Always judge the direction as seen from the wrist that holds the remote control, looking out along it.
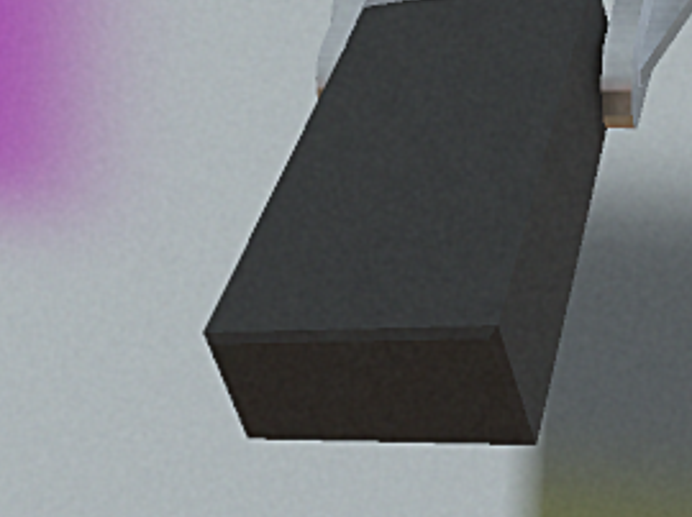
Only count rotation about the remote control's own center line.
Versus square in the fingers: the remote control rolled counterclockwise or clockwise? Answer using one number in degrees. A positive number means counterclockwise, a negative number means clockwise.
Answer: -9
